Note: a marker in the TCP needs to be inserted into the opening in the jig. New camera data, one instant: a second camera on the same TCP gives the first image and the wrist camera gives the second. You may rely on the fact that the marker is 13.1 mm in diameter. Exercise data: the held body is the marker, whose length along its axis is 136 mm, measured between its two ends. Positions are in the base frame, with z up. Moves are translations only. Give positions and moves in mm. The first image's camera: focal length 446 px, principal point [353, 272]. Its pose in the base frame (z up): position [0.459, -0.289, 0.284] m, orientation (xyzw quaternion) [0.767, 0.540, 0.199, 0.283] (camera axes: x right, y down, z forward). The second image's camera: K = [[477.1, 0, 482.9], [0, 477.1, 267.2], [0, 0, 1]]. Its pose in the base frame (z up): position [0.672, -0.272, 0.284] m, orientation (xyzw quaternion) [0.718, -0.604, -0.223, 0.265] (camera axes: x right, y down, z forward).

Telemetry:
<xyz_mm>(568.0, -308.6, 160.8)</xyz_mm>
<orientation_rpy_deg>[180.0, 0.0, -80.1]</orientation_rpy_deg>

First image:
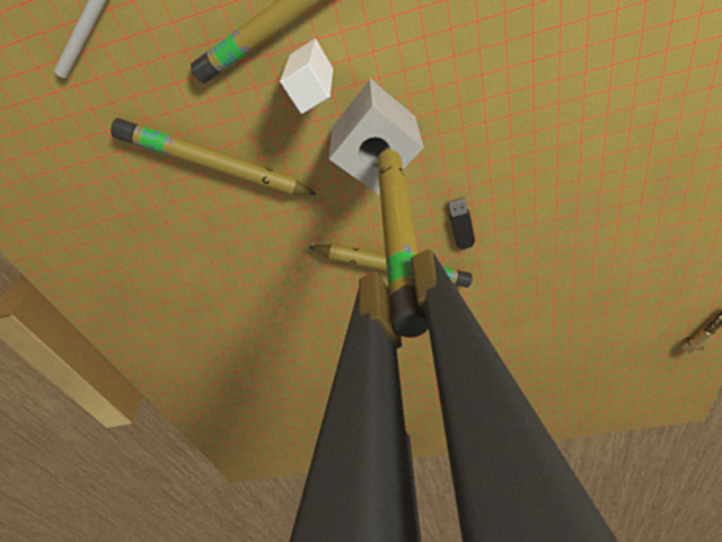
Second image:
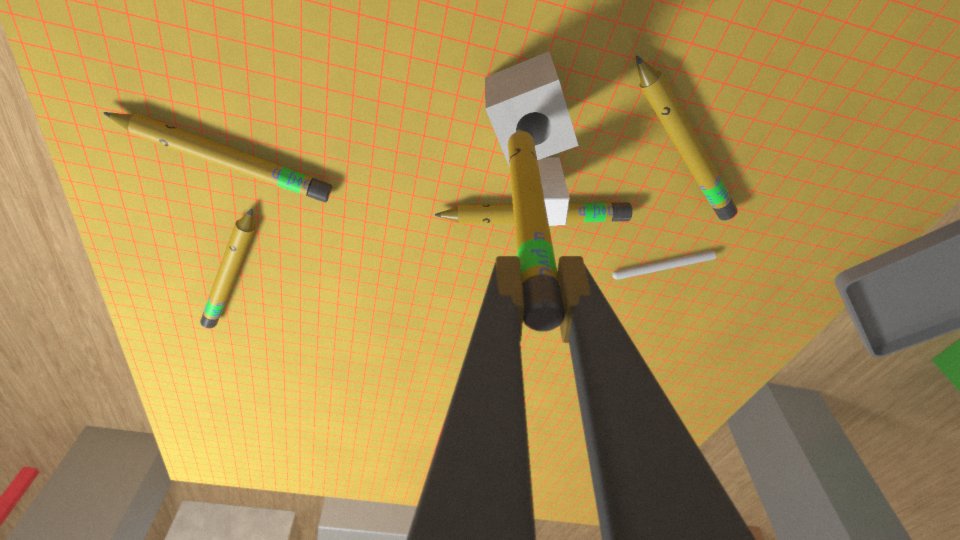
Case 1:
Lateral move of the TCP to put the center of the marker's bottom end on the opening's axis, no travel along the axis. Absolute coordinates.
(568.8, -316.4, 160.8)

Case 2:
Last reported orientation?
[180.0, 0.0, -80.1]

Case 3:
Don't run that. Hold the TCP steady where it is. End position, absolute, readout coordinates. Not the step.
(568.0, -308.6, 160.8)
